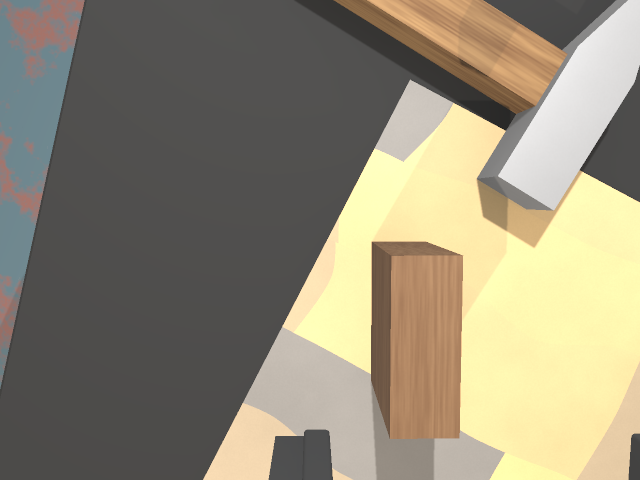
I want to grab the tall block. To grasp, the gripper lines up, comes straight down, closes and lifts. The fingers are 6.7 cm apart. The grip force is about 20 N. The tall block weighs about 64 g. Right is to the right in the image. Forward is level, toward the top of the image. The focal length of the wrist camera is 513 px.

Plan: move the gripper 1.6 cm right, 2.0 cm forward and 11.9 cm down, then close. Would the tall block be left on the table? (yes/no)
no

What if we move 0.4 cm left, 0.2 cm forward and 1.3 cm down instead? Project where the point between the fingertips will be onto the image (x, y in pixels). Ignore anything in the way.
[445, 443]

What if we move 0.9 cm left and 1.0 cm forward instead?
[440, 436]

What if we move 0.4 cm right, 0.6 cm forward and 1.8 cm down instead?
[470, 419]

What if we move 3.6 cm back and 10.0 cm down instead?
[400, 431]
